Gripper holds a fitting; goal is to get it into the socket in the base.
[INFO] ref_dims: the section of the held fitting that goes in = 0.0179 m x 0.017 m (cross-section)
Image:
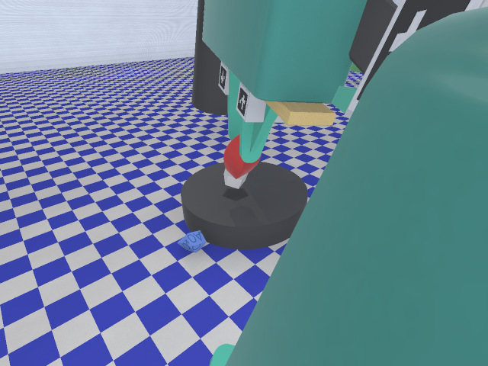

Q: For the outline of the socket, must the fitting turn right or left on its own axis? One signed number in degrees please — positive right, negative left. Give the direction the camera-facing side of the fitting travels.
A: -26
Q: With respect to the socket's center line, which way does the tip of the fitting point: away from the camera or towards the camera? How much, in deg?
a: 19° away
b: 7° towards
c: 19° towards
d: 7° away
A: a
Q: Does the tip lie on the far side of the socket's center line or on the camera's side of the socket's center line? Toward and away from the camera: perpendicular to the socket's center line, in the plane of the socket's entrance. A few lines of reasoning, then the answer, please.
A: Tip at [233, 180], socket at [235, 193]
Gap along the axis ≈ 16.5 mm
Pushed straight in, it lands at [234, 197]
Its miss has a component of 4.7 px towards the camera
Scale that way ≈ 0.65 px/mm
Offset = 4.7 / 0.65 = 7.2 mm
Final answer: camera's side
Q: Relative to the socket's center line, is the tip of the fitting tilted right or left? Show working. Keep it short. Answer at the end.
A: Tip at [233, 180]
20 mm back along its center line: [239, 162]
If it were straight, that would be at [232, 157]
The difference has a component of 6.7 px right
At about 1.34 px/mm, that's 6.7 / 1.34 = 5.0 mm
Its back end leans asin(5.0 / 20) = 14° that way, so its tip points left
Final answer: left
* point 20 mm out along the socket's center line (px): [235, 172]
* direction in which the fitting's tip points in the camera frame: [-0.27, 0.64, 0.72]
